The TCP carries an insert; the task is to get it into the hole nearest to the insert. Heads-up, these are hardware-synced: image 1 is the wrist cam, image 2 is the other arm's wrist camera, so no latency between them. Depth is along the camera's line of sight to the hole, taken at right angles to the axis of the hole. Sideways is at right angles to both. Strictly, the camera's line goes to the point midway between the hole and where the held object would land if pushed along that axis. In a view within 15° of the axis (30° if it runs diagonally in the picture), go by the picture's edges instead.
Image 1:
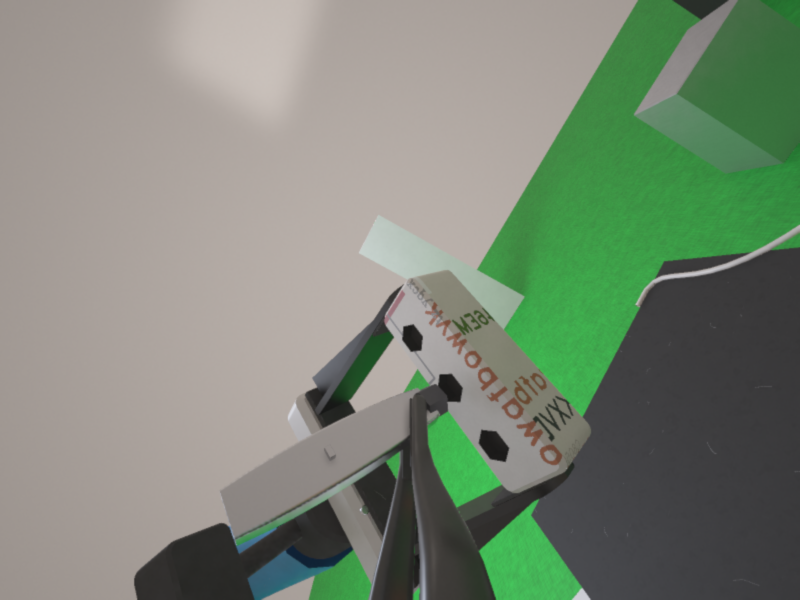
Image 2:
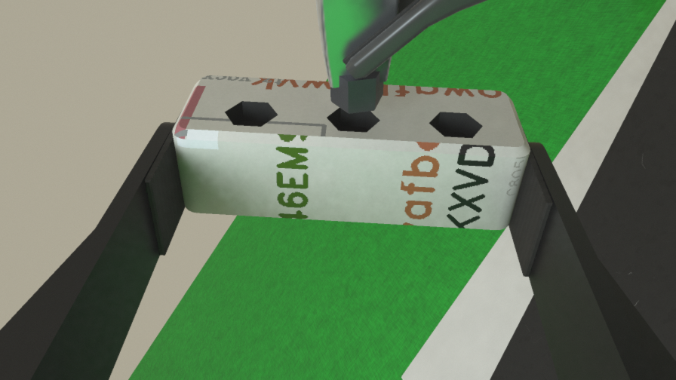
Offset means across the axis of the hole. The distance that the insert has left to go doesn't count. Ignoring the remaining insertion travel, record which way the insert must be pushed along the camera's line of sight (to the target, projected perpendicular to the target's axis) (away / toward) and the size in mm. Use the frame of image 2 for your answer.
Away, 1.8 mm
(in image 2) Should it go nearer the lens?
No
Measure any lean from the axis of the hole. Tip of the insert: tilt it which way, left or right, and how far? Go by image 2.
3° to the left
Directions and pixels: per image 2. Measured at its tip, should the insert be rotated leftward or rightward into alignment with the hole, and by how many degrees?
Leftward, 3°
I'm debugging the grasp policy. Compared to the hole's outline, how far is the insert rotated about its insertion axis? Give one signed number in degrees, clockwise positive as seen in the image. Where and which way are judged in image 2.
-13°
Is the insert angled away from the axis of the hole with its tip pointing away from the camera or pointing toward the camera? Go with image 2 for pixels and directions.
away
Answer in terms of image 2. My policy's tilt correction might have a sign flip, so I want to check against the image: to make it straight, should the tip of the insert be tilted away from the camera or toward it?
The tip should be tilted toward the camera.
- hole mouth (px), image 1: (449, 388)
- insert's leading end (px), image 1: (437, 398)
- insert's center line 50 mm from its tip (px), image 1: (311, 470)
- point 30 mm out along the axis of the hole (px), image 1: (392, 423)
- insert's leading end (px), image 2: (357, 99)
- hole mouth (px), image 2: (353, 119)
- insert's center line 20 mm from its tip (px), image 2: (357, 18)
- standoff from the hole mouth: 0.0064 m
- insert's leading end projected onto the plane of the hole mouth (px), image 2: (355, 123)
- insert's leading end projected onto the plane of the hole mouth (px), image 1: (448, 391)
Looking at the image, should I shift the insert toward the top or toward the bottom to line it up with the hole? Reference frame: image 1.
Shift it toward the top of the image.
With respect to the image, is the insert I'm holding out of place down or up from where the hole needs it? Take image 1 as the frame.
down
